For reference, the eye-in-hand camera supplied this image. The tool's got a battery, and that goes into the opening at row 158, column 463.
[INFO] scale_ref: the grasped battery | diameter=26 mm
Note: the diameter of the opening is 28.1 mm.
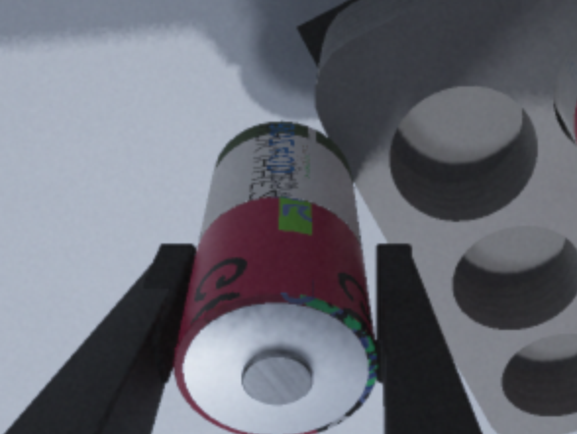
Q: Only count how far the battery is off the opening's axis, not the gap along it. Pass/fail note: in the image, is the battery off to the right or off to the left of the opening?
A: Off to the left

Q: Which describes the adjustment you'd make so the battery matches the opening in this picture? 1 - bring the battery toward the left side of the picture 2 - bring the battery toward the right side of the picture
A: 2

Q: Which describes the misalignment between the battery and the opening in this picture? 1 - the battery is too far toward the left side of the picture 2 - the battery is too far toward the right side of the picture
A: 1

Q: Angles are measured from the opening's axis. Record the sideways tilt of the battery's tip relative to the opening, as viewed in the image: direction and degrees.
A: Left, 5°

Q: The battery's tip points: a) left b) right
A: a

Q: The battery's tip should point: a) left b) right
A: b

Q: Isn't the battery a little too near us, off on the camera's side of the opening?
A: No

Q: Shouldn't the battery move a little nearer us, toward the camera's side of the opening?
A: Yes

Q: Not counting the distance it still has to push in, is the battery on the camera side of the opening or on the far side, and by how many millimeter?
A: On the far side, 3.2 mm.
